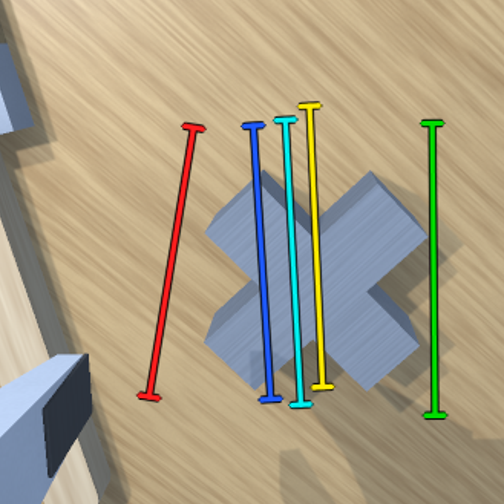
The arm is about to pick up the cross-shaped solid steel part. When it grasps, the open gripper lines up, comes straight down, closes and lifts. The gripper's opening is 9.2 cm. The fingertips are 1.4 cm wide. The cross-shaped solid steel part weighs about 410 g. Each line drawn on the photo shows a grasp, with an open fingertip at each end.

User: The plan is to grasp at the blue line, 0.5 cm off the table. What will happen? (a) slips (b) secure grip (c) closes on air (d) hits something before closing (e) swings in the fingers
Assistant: b
